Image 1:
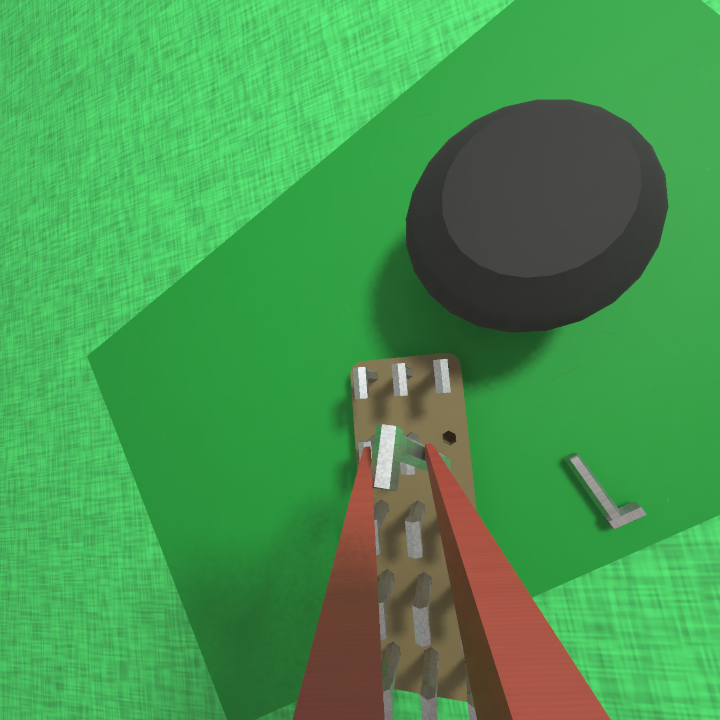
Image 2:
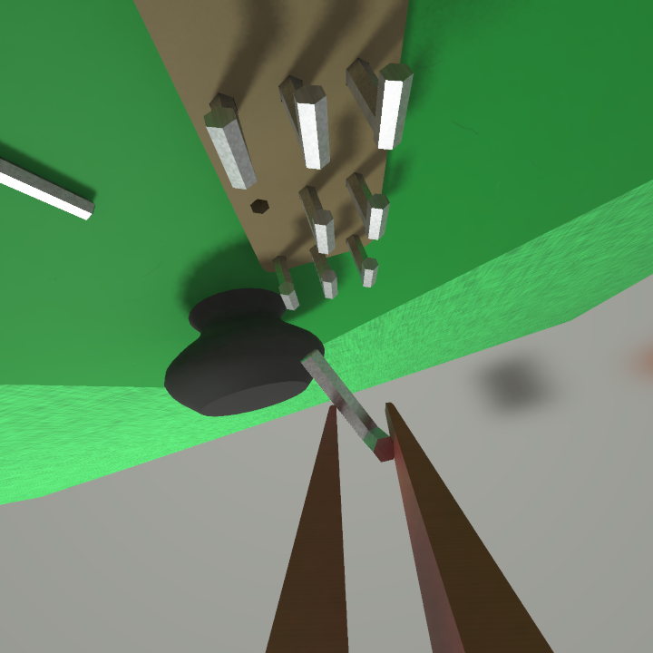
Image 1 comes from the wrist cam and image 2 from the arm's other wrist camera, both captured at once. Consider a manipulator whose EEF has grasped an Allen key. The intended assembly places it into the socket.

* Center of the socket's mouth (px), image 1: (449, 437)
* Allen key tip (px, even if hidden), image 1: (441, 465)
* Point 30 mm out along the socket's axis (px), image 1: (449, 448)
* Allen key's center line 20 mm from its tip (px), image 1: (414, 453)
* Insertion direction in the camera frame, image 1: [0.27, 0.08, 0.96]
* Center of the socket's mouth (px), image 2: (259, 206)
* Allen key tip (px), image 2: (308, 354)
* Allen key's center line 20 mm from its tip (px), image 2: (344, 401)
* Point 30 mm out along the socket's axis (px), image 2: (275, 263)
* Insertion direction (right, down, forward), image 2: [-0.29, -0.88, 0.38]
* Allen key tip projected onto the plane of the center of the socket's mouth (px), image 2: (265, 207)
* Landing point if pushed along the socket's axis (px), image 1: (444, 435)
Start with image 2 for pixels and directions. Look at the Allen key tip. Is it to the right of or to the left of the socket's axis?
Right
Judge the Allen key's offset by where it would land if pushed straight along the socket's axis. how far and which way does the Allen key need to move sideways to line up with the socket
2 mm left
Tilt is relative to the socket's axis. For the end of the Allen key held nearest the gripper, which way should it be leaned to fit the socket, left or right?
left
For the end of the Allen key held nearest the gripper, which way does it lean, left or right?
right
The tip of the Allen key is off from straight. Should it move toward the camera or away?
away
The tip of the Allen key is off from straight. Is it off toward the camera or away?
toward
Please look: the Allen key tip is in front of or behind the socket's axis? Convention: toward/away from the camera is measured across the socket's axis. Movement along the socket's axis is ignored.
Behind
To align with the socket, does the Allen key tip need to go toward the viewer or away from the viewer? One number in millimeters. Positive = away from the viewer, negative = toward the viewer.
-1
